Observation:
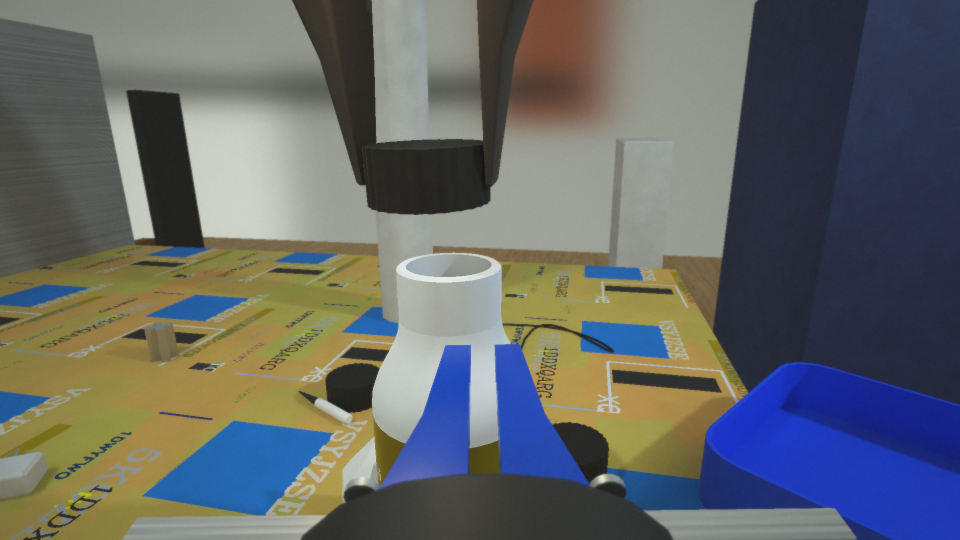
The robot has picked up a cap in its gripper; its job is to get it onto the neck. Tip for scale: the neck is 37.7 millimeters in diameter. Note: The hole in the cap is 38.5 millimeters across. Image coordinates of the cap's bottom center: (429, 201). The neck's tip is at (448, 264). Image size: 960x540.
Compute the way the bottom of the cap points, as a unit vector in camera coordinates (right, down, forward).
[0.03, 0.95, 0.32]

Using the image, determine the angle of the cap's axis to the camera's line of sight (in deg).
79.4°

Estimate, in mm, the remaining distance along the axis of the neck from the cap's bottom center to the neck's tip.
22.6 mm

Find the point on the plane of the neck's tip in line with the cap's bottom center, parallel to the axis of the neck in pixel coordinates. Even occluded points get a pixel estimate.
(432, 263)

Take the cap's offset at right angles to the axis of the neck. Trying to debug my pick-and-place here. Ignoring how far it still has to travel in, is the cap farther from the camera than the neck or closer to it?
Farther

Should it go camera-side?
Yes.

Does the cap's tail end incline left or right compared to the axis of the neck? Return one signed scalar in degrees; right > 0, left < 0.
-1.2

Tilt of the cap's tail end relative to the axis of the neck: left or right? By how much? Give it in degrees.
left, 1.2°

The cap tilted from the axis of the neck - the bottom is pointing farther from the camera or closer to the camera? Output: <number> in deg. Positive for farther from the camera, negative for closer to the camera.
2.6

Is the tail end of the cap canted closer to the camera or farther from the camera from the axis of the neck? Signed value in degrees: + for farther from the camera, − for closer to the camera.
-2.6

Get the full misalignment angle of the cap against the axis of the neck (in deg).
2.9°

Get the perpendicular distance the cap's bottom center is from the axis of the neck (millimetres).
6.4 mm
